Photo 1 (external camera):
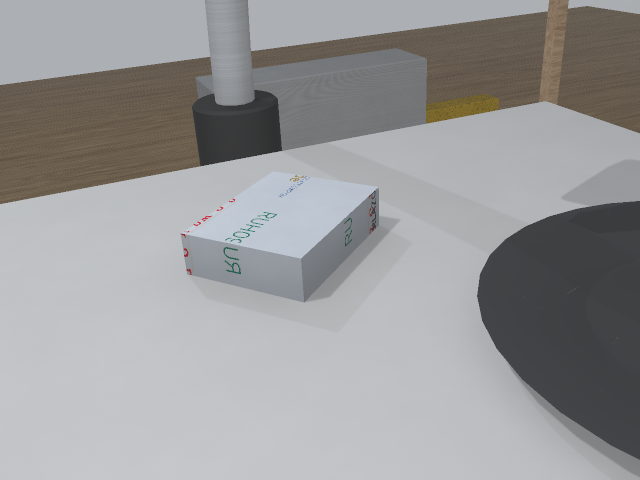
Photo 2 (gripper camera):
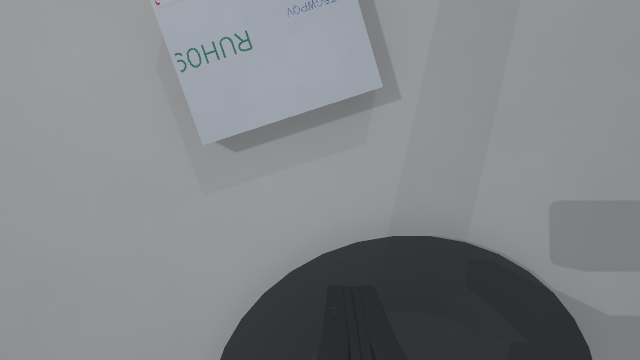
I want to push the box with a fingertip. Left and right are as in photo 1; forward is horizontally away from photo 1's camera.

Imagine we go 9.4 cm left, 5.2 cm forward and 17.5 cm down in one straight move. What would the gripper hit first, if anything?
The box
